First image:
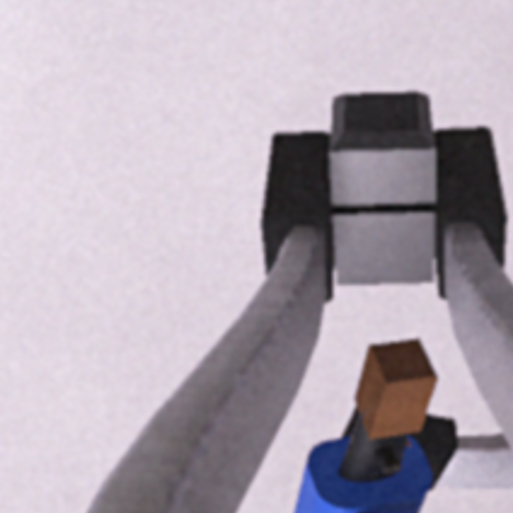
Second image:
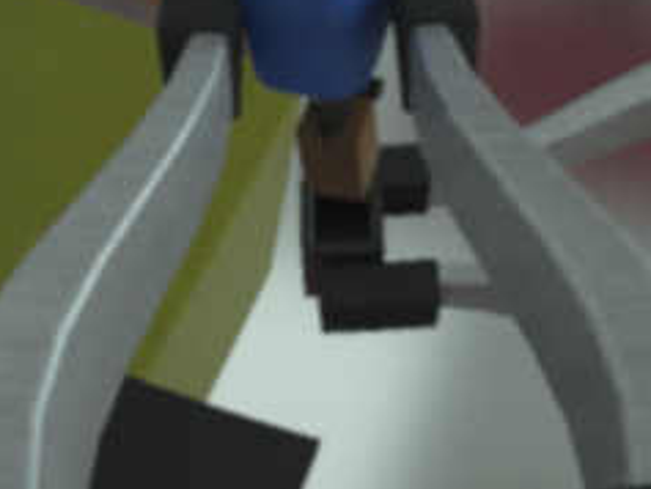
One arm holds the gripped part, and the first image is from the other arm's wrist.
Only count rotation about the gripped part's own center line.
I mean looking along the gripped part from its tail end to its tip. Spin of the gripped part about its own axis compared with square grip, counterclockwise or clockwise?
Clockwise
